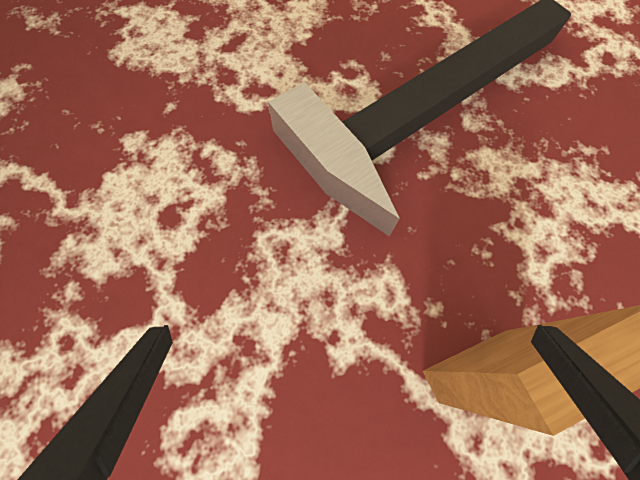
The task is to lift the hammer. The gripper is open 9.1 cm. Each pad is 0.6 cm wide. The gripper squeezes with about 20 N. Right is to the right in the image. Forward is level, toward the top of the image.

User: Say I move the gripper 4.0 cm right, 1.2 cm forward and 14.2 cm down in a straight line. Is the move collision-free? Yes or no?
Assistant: No
